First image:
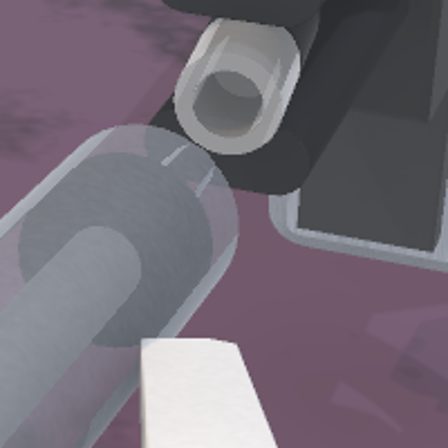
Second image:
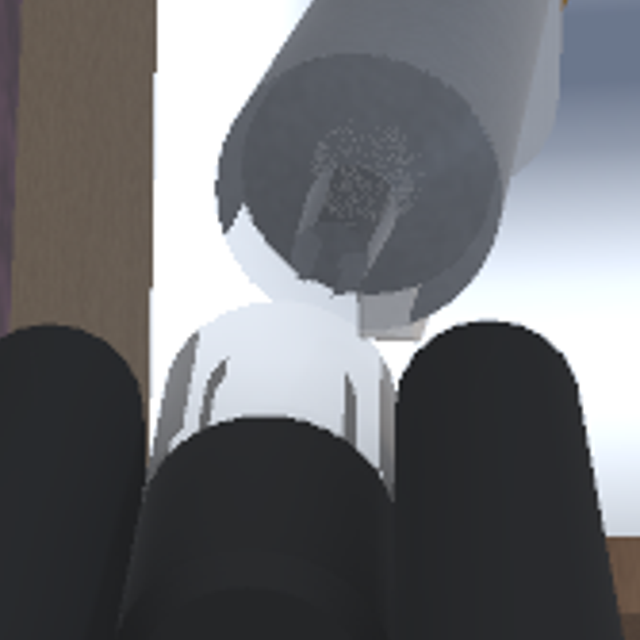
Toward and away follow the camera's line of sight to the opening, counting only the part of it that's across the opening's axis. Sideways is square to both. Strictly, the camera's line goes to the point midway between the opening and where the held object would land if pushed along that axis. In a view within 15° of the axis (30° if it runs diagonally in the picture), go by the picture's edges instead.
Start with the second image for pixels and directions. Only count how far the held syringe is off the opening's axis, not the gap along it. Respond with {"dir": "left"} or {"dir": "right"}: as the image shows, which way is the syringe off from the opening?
{"dir": "right"}

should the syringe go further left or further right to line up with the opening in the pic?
further left

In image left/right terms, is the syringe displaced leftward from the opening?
No

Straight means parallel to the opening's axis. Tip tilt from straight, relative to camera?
5.6° toward the camera.

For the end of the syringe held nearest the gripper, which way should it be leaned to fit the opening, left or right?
left

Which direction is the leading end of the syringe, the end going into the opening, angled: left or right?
left

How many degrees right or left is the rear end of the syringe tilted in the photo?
5.9° right.
